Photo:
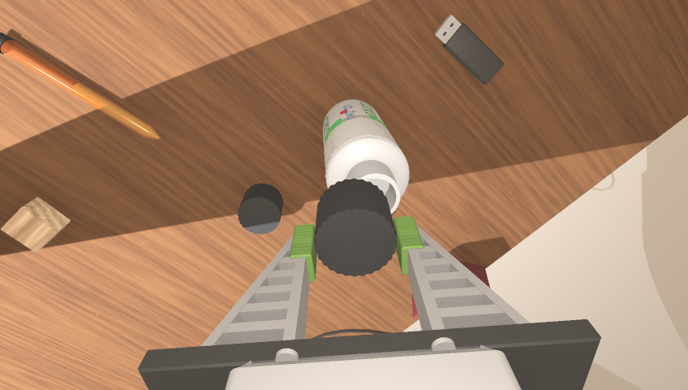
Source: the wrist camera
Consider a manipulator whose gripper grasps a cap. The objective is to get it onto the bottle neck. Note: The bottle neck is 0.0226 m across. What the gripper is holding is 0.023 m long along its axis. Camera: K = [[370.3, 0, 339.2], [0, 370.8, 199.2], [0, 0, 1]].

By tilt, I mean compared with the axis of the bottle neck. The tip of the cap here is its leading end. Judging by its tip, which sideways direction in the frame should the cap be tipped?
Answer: Left
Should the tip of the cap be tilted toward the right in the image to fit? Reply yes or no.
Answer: no
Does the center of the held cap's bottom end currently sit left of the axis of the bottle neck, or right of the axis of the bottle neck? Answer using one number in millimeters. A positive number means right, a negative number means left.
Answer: -10
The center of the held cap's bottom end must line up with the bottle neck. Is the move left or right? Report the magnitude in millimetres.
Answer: right, 10 mm
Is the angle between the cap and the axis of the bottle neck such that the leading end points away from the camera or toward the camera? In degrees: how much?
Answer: toward, 2°
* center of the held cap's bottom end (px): x=353, y=211
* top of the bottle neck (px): x=374, y=198
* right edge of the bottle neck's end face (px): x=399, y=192
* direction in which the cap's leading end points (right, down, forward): [-0.01, -0.48, 0.88]
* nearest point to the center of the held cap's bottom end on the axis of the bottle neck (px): x=377, y=207
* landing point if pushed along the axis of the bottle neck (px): x=351, y=202
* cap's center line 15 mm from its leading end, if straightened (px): x=356, y=229
